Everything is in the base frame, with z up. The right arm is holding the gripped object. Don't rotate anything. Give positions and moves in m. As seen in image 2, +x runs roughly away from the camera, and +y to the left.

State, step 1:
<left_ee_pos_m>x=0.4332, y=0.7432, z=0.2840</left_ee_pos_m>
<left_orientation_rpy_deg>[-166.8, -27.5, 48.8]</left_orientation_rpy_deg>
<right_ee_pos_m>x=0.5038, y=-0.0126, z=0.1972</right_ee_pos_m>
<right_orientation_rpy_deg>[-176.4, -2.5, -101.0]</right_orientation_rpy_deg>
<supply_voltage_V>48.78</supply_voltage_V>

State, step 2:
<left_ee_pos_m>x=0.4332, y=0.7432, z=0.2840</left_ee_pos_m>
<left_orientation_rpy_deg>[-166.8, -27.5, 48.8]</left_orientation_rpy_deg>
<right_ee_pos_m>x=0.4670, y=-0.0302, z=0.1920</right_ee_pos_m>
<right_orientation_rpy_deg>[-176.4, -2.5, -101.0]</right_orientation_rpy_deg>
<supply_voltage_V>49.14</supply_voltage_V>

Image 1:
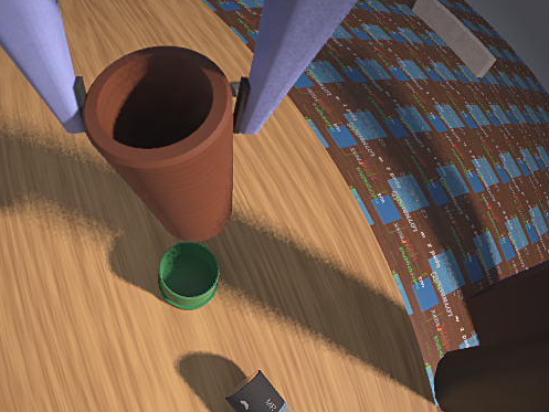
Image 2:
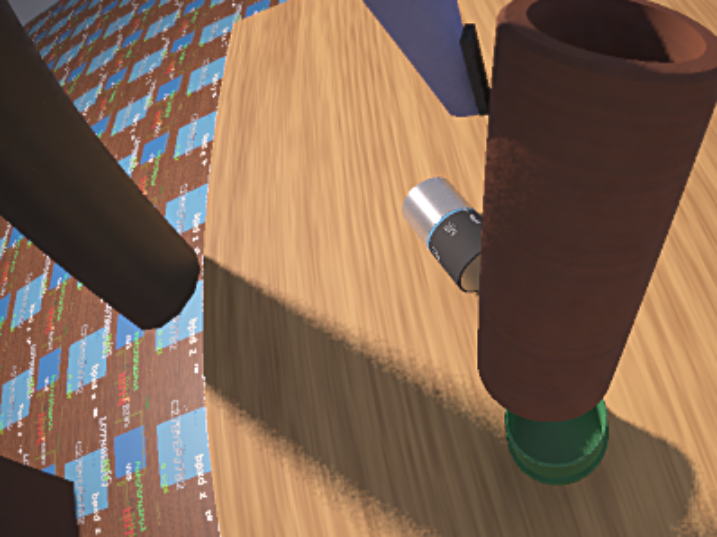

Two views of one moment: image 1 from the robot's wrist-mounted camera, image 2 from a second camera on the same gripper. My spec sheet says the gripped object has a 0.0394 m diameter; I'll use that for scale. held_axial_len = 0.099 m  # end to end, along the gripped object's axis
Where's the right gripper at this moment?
x=0.4670, y=-0.0302, z=0.1920
